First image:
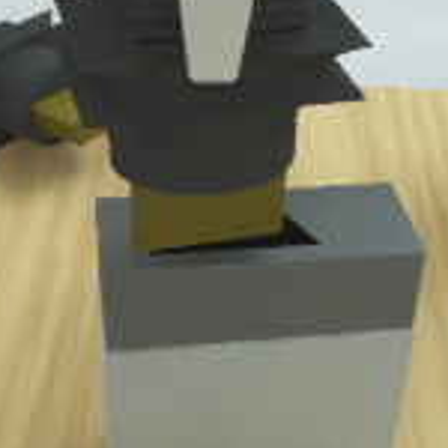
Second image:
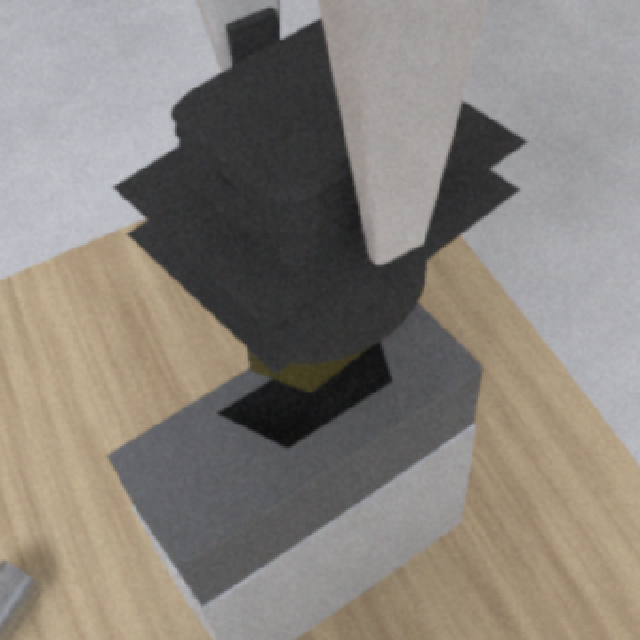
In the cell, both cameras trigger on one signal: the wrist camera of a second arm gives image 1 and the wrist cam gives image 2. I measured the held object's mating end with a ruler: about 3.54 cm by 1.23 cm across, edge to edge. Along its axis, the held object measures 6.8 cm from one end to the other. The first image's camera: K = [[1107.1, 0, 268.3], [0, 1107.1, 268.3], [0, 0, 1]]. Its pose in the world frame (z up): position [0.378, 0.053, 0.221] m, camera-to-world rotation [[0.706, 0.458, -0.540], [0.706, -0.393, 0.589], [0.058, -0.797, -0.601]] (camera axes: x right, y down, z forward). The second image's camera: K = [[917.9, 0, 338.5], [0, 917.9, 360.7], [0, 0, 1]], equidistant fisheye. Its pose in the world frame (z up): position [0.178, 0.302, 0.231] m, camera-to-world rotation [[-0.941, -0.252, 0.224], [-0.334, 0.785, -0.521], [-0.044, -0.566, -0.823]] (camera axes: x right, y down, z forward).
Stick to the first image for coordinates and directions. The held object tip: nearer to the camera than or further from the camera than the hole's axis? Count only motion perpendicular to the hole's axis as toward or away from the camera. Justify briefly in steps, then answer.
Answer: The first image: tip at [201, 228], hole at [230, 230]
The second image: tip at [333, 343], hole at [318, 388]
Let g be the gap along the axis, d the offset away from the first image's camera, and s the offset to the right in the first image
s ≈ -6.8 mm
In the first image it looks 0.1 mm out along the axis: 0.82 g + 0.57 d + 0.01 s = 0.1
In the second image it looks 9.1 mm out along the axis: 0.54 g - 0.79 d - 0.29 s = 9.1
Solving: g = 4.4 mm, d = -6.0 mm
So: Nearer

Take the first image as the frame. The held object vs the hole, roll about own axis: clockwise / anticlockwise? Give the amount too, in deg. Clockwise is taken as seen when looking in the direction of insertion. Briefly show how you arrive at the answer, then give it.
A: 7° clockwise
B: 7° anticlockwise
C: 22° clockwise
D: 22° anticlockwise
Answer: Across its tip, its midline runs from [134, 237] to [267, 219]
Matched to the hole, that would run from [133, 232] to [269, 224]
So it's rolled about 7° anticlockwise
So: B
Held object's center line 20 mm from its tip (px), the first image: [203, 154]
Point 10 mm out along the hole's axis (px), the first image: [232, 195]
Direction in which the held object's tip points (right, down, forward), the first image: [-0.05, 0.80, 0.60]
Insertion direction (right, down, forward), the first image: [-0.06, 0.80, 0.60]
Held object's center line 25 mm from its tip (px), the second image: [328, 268]
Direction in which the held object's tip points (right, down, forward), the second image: [0.03, 0.56, 0.83]
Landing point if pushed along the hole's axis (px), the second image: [334, 355]
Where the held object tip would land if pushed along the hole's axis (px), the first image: [201, 243]

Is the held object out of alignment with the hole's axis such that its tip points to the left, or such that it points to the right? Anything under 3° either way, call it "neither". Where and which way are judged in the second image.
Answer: neither
